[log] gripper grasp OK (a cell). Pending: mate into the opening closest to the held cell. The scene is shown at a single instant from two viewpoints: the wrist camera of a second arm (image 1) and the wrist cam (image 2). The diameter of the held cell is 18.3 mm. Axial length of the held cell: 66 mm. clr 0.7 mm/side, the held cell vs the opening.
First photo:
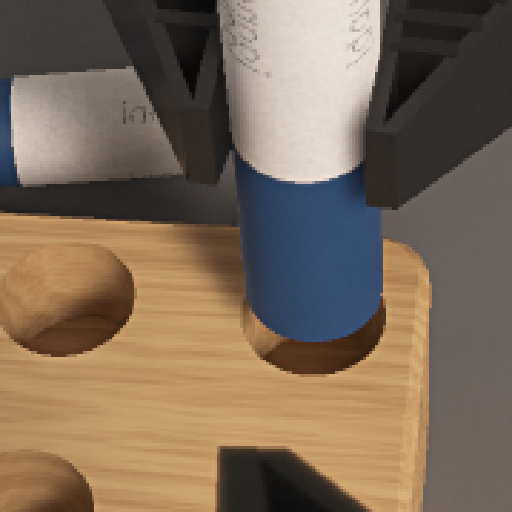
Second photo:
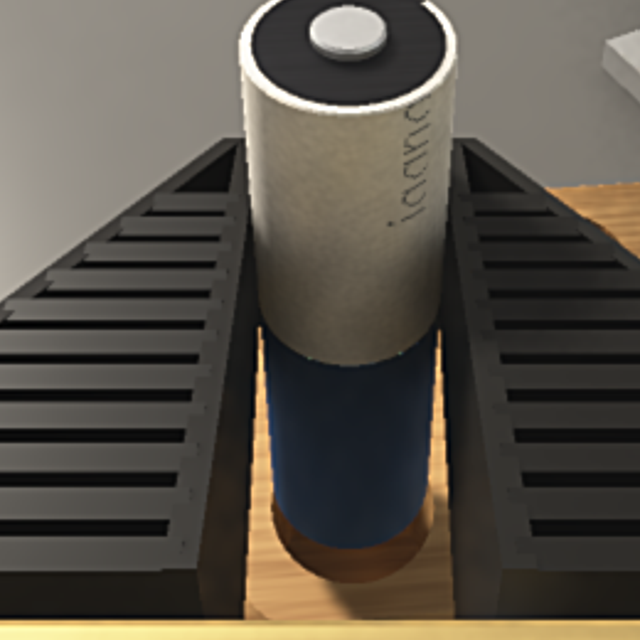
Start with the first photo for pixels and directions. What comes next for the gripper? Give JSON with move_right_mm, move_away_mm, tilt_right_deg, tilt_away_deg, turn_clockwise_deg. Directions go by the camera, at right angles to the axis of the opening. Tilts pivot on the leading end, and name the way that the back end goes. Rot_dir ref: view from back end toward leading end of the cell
{"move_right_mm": -0.3, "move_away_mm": -0.1, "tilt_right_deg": 0, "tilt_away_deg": 0, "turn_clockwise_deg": 0}
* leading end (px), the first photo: (314, 287)
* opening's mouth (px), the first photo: (313, 315)
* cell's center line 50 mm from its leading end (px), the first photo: (300, 29)
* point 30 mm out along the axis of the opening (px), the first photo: (305, 174)
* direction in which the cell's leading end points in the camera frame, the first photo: [0.12, 0.63, 0.77]
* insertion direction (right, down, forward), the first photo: [0.12, 0.63, 0.77]
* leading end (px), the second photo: (350, 474)
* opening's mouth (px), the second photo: (352, 502)
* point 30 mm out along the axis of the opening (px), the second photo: (352, 345)
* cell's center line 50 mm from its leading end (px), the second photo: (349, 168)
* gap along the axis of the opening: 6 mm
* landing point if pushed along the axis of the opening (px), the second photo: (350, 503)
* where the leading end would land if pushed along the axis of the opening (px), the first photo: (315, 314)
